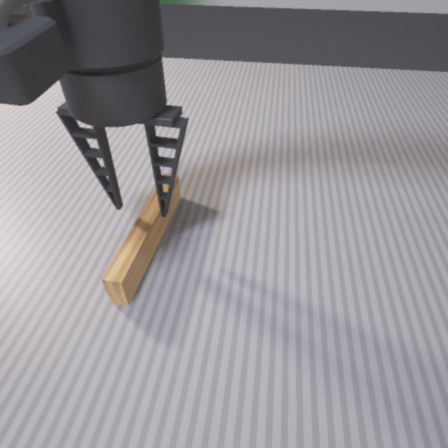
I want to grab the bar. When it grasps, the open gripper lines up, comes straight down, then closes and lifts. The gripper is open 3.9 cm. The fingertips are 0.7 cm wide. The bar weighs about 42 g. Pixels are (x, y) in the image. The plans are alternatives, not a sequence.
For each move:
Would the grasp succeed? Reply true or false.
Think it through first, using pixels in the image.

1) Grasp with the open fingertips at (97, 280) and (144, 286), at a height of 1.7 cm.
Way in: clear.
The fingers overlap it by 1.3 cm from their tips.
Width at the pads: 1.5 cm
Once gripped, the pads press on it head-on.
Weight: about 42 g
Center of mass: (148, 230), 6.4 cm horizontally from the middle of where it's gripped
The pads can hold that.
Answer: true

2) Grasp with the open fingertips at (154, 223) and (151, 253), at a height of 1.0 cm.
Way in: a finger hits the bar at (145, 237).
Answer: false
